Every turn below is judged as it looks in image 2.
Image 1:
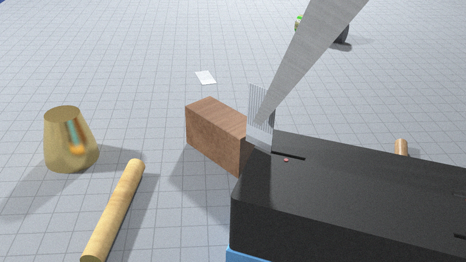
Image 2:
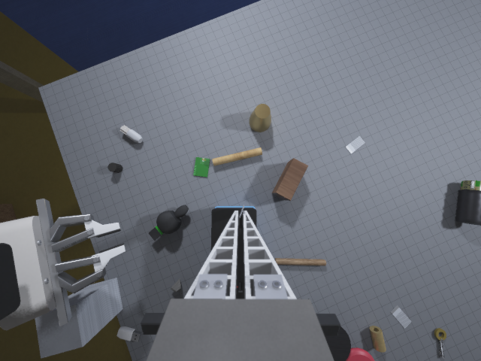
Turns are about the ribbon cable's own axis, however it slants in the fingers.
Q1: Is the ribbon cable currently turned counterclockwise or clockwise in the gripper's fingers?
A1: Clockwise

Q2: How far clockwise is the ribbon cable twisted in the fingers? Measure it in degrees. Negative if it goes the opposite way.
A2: +20
